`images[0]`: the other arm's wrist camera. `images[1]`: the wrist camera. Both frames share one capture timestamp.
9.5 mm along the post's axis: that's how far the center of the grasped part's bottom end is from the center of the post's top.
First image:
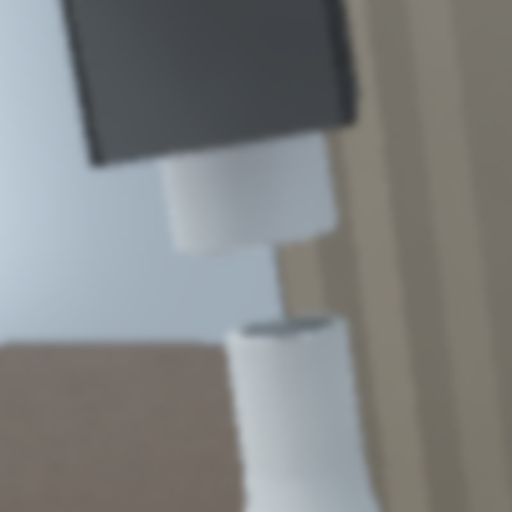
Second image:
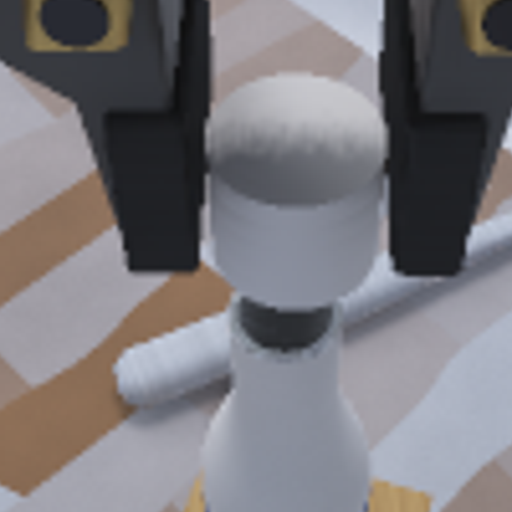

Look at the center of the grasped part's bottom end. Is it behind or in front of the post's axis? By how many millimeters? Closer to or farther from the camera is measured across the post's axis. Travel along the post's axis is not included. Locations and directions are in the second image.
1.8 mm behind
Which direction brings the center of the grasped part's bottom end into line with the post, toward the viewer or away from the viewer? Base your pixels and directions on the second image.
Toward
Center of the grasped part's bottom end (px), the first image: (256, 237)
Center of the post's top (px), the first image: (285, 327)
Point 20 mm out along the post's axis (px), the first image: (258, 133)
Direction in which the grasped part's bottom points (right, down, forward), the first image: [0.17, 0.97, 0.18]
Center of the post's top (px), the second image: (285, 311)
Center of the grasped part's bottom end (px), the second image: (295, 243)
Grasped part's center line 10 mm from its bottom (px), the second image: (295, 177)
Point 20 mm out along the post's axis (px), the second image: (284, 190)
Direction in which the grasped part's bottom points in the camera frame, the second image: [-0.01, 0.65, 0.76]
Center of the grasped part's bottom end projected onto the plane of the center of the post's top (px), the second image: (294, 297)
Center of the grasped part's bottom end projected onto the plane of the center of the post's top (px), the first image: (268, 327)
